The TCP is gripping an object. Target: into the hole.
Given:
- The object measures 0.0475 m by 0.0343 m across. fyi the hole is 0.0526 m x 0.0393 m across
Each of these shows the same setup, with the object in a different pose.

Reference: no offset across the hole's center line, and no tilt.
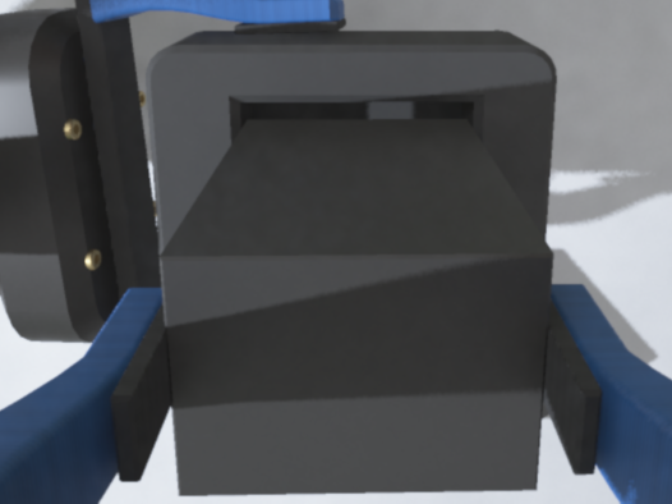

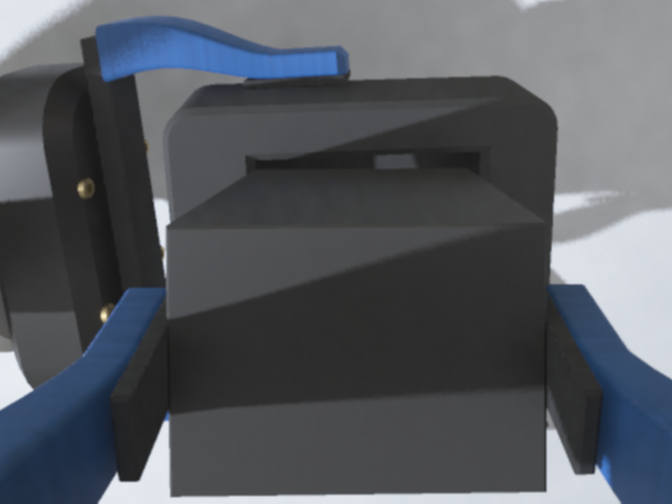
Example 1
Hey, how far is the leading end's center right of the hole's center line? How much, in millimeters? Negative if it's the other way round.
-2.5

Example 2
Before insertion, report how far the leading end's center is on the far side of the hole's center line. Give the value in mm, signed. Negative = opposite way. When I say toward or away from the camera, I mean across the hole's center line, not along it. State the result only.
-2.2

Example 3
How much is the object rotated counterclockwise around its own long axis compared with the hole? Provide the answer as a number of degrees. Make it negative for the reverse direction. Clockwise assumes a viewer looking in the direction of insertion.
-1

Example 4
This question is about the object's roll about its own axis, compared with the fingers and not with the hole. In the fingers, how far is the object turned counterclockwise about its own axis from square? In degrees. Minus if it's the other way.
0

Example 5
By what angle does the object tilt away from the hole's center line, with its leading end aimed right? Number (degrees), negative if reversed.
2

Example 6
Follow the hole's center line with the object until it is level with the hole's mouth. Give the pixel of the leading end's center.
(359, 231)

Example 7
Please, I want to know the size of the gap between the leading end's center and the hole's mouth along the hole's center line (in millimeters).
7.5

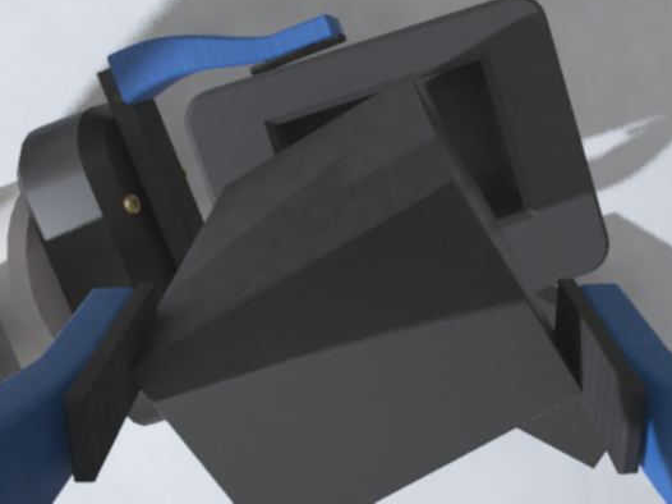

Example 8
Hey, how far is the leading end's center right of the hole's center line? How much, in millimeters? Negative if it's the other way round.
-11.5

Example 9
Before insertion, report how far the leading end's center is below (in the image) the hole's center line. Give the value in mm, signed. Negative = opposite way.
3.0

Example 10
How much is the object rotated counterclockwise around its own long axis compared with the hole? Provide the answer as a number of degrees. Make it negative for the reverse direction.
14

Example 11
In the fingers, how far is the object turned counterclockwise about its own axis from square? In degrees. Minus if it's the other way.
32

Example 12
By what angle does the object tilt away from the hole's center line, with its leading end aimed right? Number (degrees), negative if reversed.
2

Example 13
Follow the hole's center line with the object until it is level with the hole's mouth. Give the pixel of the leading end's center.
(355, 182)

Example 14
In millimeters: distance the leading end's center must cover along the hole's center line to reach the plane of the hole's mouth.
Unclear when looking along the axis: about 10 to 27 mm. A look from the side would settle it.

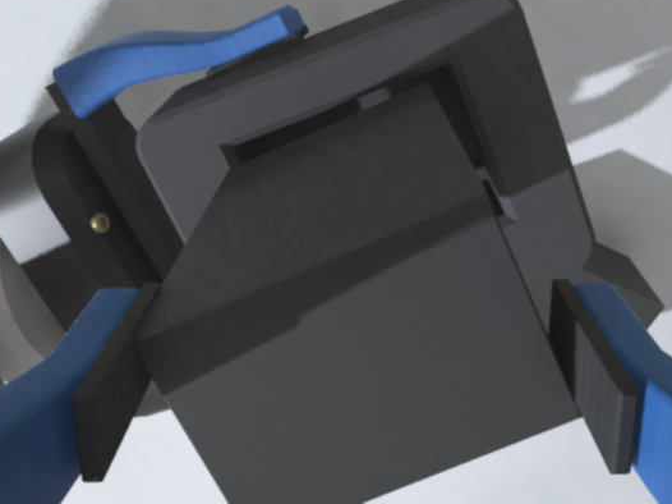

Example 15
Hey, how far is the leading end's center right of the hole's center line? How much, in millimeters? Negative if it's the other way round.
-2.9

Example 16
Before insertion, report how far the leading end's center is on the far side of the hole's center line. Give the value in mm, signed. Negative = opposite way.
0.5

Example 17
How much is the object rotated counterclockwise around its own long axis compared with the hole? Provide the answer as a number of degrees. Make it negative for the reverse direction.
3

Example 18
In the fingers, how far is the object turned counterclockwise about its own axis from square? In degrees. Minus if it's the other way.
24

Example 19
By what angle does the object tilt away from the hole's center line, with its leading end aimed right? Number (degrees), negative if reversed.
0

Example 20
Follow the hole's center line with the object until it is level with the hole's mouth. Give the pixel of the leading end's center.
(359, 187)

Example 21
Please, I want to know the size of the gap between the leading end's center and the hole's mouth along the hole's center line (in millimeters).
3.6

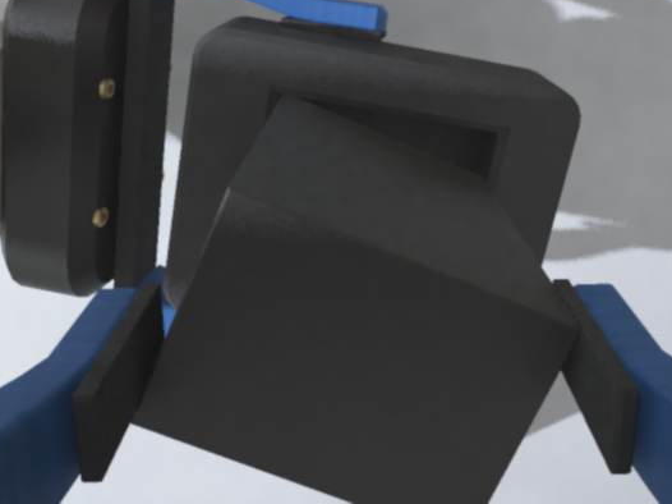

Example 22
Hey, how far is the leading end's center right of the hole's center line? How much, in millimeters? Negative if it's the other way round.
-4.9

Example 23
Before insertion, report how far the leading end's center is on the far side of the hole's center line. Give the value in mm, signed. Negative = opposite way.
-1.5

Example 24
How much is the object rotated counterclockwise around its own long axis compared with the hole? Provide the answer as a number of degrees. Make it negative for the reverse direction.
-13

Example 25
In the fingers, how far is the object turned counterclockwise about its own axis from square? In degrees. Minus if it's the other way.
-24

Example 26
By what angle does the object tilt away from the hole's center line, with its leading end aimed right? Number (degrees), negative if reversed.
-1

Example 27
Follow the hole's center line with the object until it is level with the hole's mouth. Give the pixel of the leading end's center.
(353, 189)

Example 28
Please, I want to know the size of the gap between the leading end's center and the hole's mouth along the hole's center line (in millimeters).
8.9

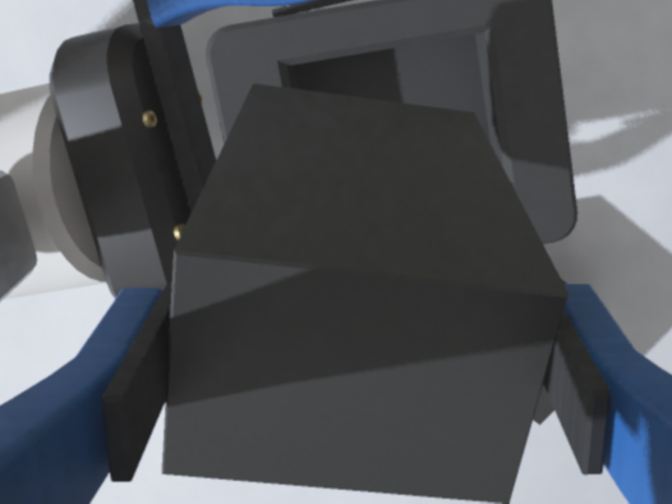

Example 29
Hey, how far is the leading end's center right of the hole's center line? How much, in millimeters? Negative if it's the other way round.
-11.1

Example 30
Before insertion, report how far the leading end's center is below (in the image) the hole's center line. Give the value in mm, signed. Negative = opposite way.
5.2

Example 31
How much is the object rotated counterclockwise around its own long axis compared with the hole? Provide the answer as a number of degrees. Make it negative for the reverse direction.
-18

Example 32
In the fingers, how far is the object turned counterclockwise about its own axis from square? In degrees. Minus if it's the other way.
-8

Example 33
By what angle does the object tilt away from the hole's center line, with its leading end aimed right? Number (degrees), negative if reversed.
-1

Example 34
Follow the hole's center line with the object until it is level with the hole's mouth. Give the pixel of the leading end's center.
(355, 143)

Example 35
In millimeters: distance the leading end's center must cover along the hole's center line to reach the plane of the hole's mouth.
Unclear when looking along the axis: about 27 to 46 mm. A look from the side would settle it.

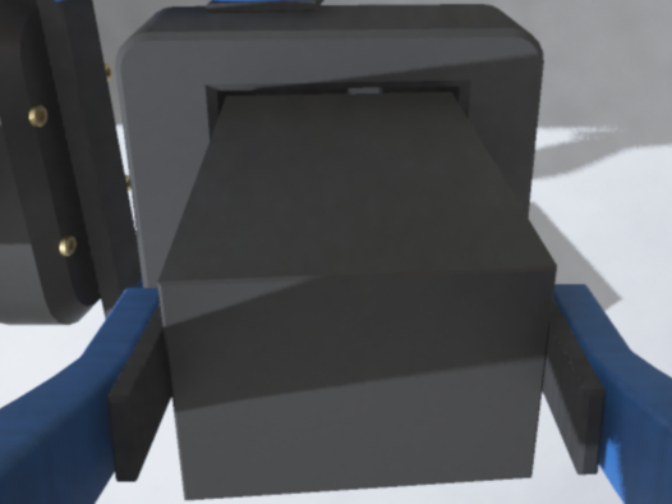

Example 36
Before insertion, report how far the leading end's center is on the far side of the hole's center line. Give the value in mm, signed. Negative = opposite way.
-2.5

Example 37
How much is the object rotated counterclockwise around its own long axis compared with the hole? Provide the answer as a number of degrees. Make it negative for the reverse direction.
0

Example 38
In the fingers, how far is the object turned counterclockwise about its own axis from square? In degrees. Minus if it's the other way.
0

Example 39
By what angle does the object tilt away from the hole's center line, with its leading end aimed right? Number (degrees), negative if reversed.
0

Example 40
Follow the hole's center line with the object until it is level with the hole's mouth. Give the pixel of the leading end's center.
(340, 164)

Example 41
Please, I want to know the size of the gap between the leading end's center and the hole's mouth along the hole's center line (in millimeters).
1.4

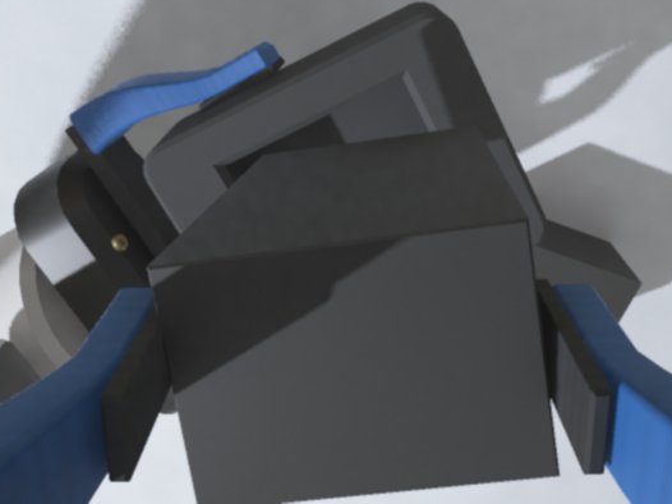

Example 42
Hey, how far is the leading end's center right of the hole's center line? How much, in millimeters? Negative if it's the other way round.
7.9

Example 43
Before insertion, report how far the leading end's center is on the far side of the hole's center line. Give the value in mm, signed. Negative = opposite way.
-4.2

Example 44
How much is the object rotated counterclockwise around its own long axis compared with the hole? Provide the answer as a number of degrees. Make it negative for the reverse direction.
-18

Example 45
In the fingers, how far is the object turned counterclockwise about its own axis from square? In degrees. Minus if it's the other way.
9

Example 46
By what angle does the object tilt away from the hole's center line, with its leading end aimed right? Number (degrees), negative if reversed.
5

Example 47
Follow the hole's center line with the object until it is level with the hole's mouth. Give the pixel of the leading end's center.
(375, 171)

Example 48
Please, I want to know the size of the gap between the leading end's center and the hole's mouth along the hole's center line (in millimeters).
28.6
